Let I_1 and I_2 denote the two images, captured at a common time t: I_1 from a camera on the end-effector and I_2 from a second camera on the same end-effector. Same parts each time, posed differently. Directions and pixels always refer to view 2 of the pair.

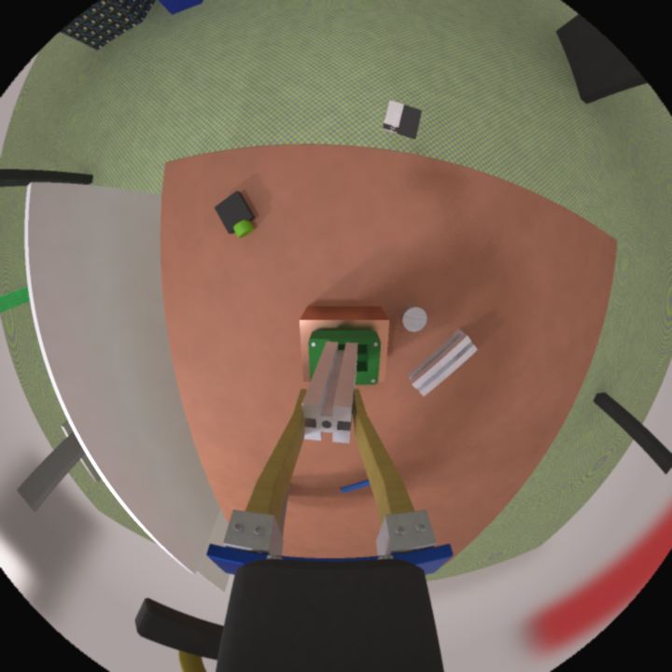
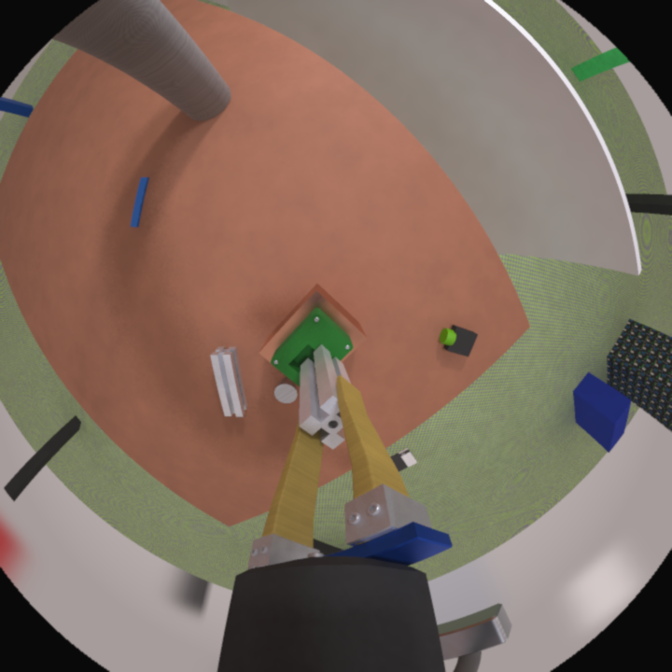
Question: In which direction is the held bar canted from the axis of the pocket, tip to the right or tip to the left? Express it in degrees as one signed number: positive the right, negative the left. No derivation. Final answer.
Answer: -3.5
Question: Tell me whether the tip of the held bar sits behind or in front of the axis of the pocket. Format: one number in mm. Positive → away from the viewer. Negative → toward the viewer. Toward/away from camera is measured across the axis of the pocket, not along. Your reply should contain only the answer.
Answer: -4.7
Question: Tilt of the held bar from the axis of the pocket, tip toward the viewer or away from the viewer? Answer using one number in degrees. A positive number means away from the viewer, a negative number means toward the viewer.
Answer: +3.8
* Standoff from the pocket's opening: 10.1 mm

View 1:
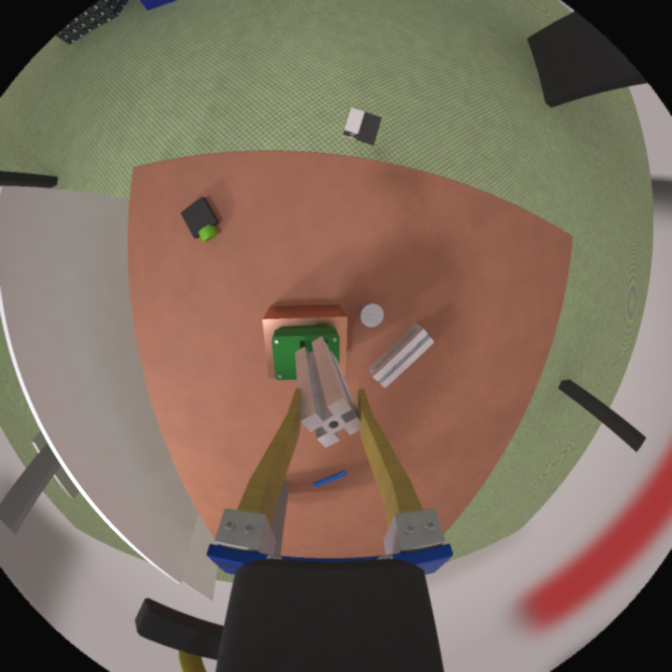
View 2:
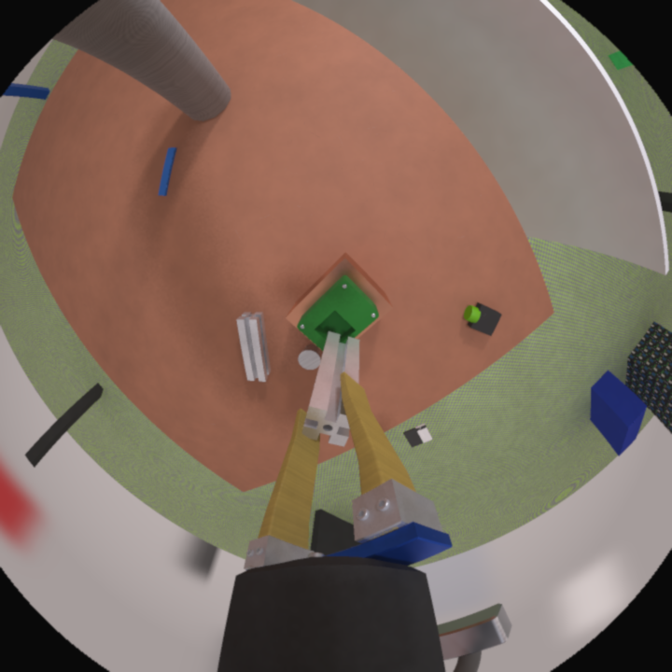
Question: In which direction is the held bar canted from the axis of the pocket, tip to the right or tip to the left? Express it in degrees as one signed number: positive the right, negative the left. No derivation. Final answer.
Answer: +2.0
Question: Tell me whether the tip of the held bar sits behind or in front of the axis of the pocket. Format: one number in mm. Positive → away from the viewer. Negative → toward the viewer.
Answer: +6.9
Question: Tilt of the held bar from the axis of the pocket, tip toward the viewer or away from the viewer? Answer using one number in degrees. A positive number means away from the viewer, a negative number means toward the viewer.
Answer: -2.1
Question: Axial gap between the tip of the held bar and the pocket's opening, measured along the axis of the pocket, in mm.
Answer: Unclear at this size: about 6 to 33 mm. A closer look would settle it.

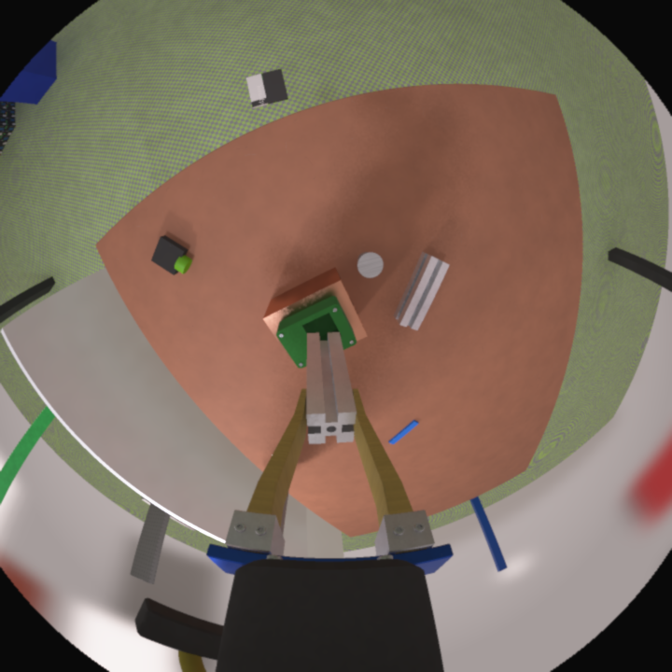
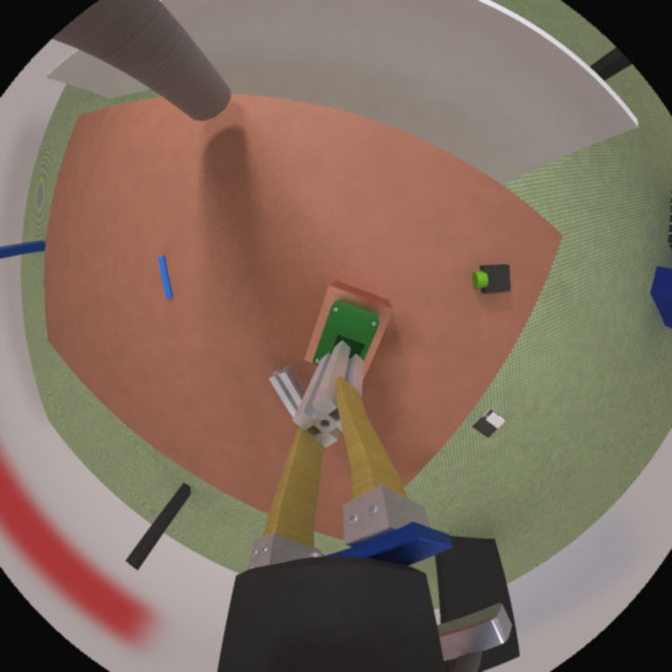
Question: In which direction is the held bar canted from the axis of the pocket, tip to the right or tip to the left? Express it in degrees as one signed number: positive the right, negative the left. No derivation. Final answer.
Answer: 0.0
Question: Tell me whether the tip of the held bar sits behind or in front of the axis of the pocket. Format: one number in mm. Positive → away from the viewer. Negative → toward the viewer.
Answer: -1.3
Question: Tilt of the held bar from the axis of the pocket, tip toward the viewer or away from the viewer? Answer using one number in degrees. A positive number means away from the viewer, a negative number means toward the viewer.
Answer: 0.0
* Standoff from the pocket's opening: 26.9 mm

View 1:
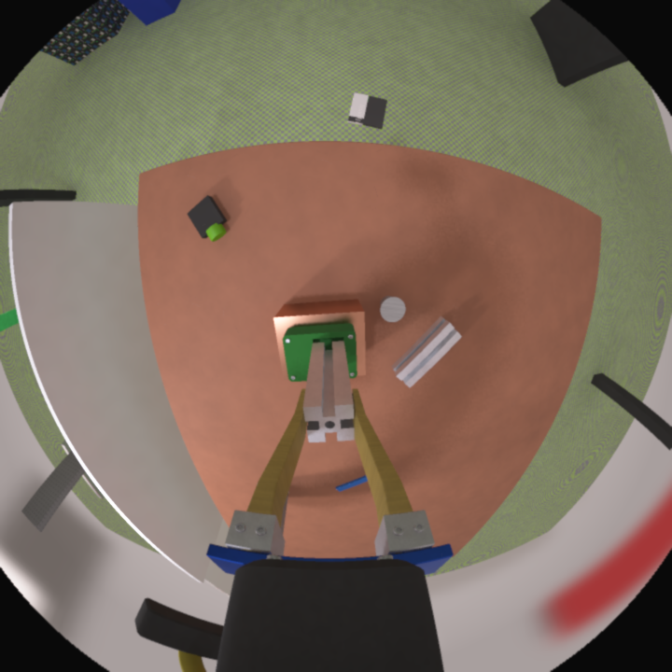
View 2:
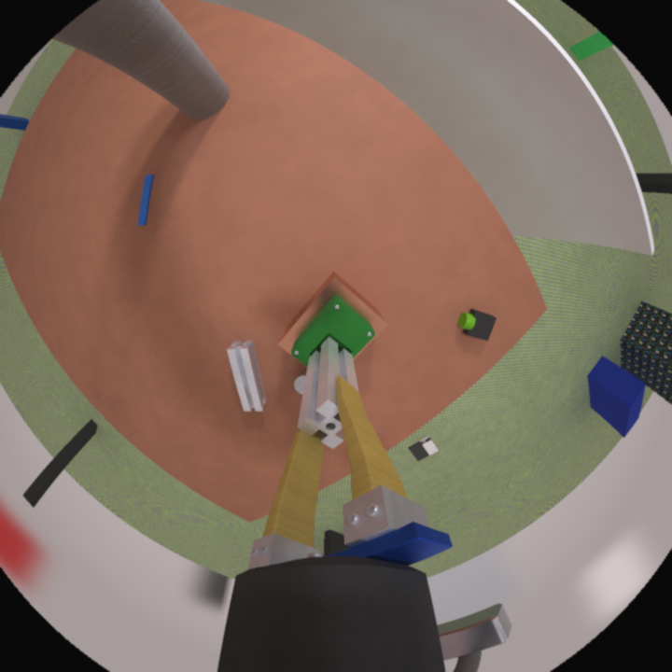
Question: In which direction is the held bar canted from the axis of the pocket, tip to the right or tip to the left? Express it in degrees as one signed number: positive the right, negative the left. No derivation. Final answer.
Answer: +0.2
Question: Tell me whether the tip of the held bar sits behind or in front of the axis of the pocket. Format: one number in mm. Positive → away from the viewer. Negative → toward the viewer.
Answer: -0.1
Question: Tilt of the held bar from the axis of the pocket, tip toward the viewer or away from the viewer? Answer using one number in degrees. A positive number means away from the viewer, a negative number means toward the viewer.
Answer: -0.2
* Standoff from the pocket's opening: 8.3 mm
